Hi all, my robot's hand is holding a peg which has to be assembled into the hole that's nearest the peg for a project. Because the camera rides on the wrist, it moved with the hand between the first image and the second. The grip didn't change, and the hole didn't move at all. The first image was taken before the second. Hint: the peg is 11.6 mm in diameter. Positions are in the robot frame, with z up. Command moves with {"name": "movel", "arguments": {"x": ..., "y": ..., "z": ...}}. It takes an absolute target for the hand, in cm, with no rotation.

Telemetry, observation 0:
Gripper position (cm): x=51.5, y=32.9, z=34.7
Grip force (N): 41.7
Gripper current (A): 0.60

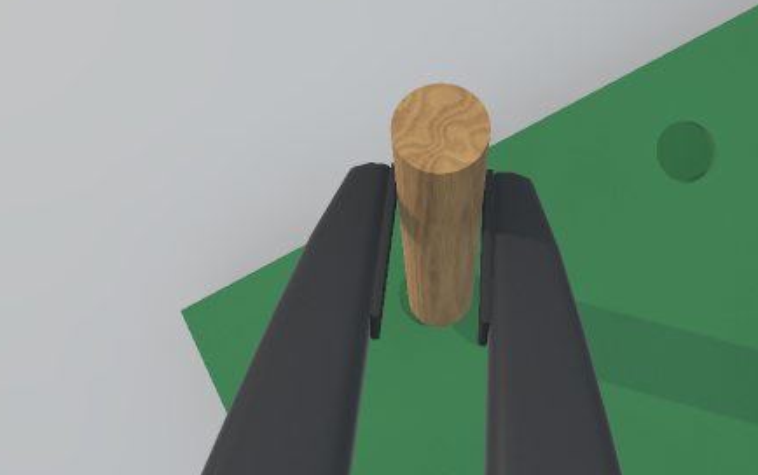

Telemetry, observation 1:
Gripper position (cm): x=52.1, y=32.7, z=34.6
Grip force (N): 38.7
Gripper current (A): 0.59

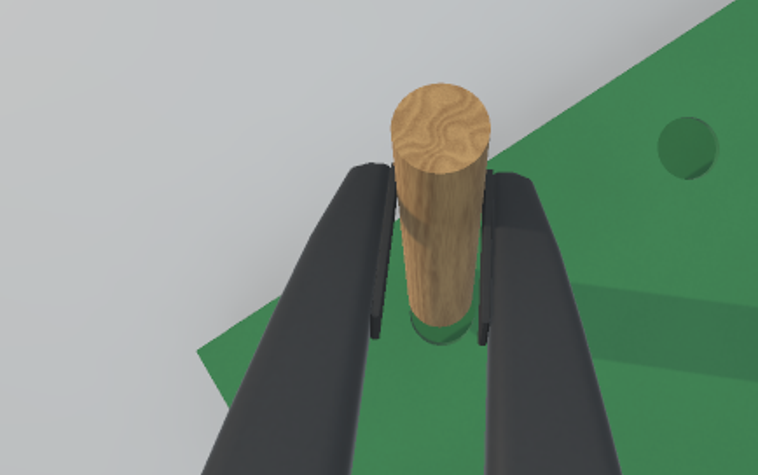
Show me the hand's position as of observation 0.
x=51.5, y=32.9, z=34.7
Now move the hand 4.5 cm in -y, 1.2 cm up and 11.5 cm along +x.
{"name": "movel", "arguments": {"x": 63.6, "y": 28.2, "z": 35.8}}
